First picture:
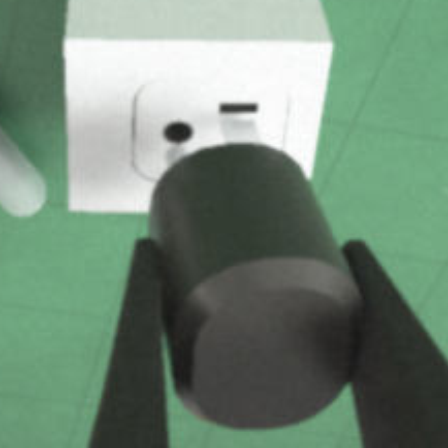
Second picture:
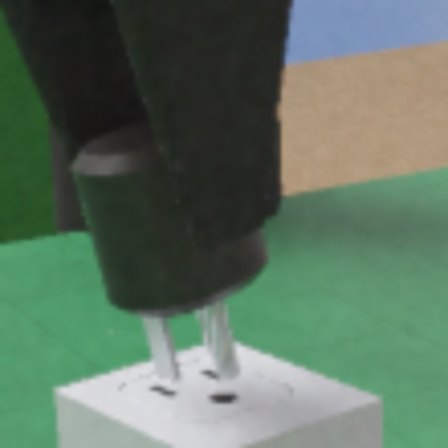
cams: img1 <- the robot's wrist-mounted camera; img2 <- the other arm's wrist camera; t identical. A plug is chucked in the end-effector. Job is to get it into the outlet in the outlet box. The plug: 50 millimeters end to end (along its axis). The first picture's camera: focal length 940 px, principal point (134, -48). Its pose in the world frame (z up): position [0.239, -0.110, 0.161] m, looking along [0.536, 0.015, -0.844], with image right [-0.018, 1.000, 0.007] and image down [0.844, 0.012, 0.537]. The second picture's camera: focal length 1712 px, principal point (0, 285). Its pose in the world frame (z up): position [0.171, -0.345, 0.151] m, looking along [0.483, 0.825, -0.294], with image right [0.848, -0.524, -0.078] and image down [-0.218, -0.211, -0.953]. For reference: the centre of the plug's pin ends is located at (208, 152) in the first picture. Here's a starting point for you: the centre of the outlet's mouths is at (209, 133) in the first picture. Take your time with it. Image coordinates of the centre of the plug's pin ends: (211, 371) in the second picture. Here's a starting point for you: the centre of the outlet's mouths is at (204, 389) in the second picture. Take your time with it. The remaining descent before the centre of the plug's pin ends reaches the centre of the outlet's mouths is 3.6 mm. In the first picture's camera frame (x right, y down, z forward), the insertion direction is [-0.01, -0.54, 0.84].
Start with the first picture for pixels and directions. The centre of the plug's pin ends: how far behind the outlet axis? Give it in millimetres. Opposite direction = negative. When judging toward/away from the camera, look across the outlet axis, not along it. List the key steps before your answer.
The first picture: tip at (208, 152), outlet at (209, 133)
The second picture: tip at (211, 371), outlet at (204, 389)
Let g be the gap along the axis, d the offset away from the first picture's camera, and s the offset to the right in the first picture
s ≈ -0.6 mm
In the first picture it looks 3.5 mm out along the axis: 0.69 g + 0.72 d = 3.5
In the second picture it looks 3.6 mm out along the axis: 0.93 g + 0.25 d + 0.25 s = 3.6
Solving: g = 3.7 mm, d = 1.3 mm
Final answer: 1.3
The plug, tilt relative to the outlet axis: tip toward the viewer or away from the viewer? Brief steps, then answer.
If it were straight, the plug would be seen about 45° from end-on
It's seen about 37° from end-on
Its rear end leans 45 - 37 = 8° toward the viewer, so its tip points away from the viewer
Final answer: Away
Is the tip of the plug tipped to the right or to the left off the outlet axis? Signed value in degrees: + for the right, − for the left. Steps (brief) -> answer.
Tip at (208, 152)
30 mm back along its center line: (242, 264)
If it were straight, that would be at (221, 286)
The difference has a component of 22.5 px to the right
At about 6.31 px/mm, that's 22.5 / 6.31 = 3.6 mm
Its rear end leans asin(3.6 / 30) = 7° that way, so its tip points to the left
Final answer: -7
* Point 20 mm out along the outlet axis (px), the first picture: (217, 214)
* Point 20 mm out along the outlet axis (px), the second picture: (200, 292)
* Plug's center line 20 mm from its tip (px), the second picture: (187, 277)
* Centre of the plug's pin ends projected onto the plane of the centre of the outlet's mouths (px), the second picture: (211, 388)
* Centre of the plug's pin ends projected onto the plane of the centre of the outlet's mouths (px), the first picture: (206, 138)
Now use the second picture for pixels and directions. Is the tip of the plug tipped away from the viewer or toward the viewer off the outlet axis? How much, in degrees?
1° away
